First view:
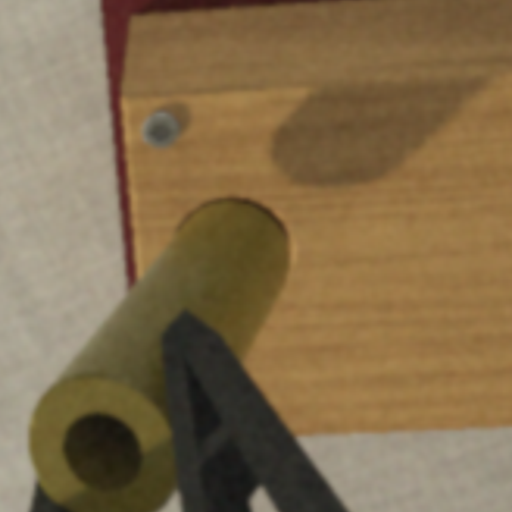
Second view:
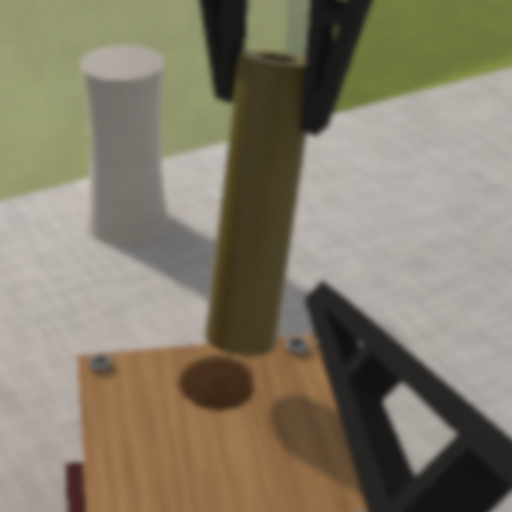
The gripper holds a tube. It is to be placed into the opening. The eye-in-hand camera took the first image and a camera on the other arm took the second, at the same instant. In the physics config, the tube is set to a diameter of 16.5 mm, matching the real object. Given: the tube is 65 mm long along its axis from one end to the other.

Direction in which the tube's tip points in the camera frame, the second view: [-0.10, 0.95, 0.29]
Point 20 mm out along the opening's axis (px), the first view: [237, 314]
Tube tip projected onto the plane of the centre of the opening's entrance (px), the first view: [230, 222]
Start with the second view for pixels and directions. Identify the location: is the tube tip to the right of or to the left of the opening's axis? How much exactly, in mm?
Right, 5 mm
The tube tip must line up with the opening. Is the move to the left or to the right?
Left
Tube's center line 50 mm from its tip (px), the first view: [141, 393]
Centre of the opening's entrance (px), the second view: [218, 382]
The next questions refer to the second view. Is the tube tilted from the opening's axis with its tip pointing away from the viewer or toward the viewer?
Toward
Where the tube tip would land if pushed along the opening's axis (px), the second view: [239, 379]
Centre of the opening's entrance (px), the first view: [233, 252]
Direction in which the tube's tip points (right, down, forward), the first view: [0.31, -0.17, 0.93]
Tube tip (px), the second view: [240, 339]
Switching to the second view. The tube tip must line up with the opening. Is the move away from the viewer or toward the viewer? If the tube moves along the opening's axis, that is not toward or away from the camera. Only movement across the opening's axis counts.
Toward
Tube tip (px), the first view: [232, 257]
